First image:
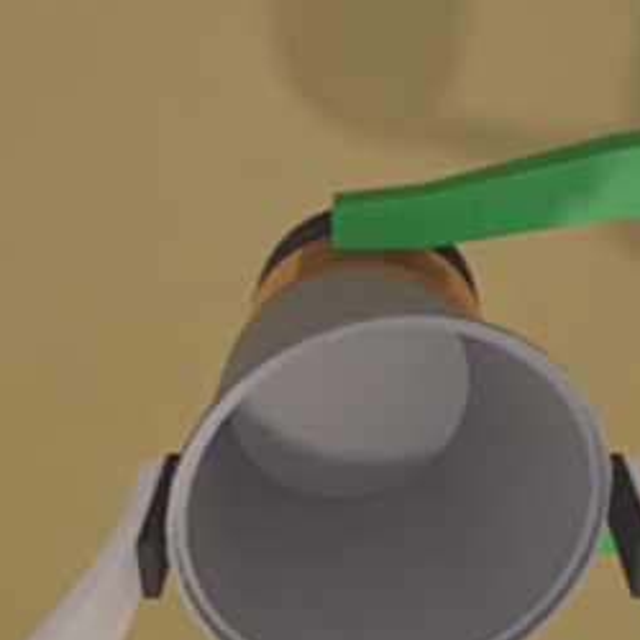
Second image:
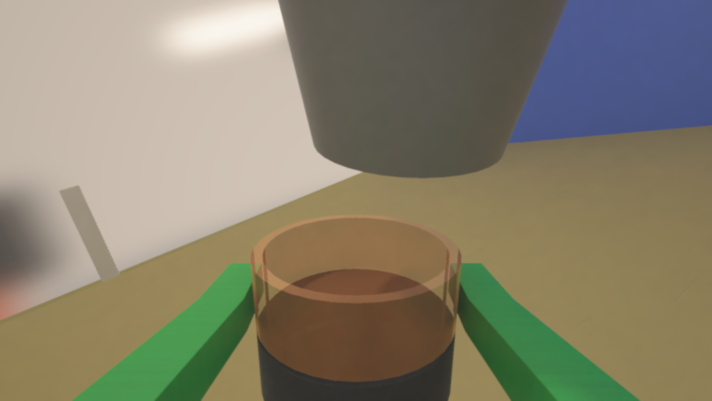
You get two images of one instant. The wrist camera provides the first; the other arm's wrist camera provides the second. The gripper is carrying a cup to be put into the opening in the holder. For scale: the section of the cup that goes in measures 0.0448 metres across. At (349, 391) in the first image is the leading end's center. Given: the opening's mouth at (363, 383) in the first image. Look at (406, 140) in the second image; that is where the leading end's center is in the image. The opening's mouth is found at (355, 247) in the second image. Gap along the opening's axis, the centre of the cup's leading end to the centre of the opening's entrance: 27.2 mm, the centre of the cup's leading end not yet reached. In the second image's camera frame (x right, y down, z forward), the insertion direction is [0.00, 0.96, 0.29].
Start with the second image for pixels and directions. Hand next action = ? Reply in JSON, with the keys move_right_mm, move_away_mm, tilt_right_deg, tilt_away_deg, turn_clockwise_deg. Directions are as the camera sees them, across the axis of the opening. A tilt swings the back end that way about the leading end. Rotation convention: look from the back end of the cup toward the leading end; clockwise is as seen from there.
{"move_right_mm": -12.0, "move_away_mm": -2.8, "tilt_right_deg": -1, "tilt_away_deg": 10, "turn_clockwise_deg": 0}
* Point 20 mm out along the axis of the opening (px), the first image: (361, 431)
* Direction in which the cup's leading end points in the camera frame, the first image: [-0.18, -0.48, 0.86]
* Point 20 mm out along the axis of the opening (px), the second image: (355, 171)
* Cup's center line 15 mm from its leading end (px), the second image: (410, 76)
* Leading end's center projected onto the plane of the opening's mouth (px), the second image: (402, 244)
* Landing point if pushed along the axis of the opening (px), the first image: (353, 329)
